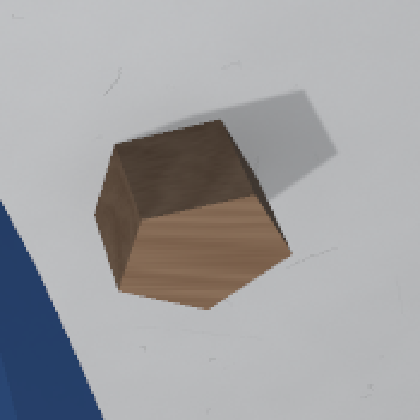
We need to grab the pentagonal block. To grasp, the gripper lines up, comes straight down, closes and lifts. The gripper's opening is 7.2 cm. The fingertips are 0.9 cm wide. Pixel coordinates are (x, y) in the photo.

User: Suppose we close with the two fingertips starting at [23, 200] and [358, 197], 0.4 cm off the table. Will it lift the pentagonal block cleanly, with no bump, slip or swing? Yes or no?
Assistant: Yes
